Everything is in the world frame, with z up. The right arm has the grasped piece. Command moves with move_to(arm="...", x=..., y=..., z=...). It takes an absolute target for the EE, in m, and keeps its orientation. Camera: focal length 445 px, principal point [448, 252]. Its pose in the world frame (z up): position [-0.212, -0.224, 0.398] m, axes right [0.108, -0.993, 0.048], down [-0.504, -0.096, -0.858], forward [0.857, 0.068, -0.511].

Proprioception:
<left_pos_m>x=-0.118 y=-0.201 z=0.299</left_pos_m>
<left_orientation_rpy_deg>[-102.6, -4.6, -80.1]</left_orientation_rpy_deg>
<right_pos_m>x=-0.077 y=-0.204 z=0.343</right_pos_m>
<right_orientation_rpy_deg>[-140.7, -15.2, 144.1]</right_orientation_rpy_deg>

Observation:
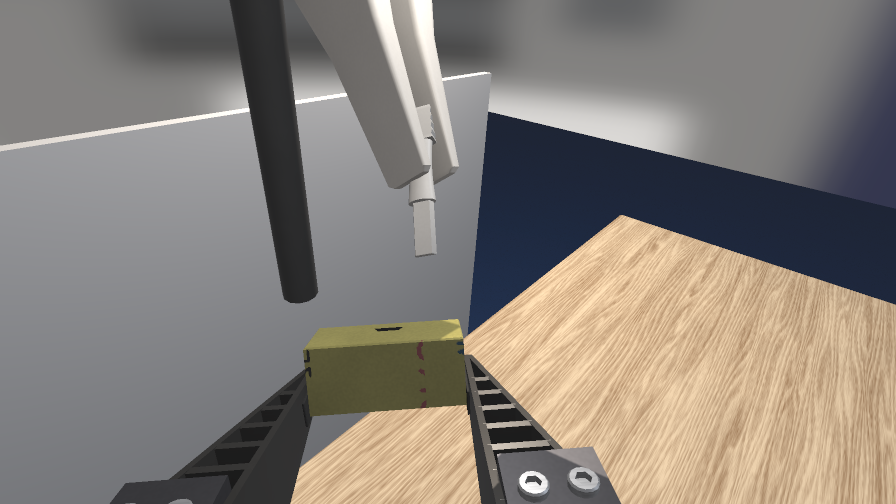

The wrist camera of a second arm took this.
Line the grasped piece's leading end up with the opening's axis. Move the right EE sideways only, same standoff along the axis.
move_to(arm="right", x=-0.088, y=-0.194, z=0.346)

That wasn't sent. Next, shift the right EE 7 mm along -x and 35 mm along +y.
move_to(arm="right", x=-0.084, y=-0.169, z=0.343)
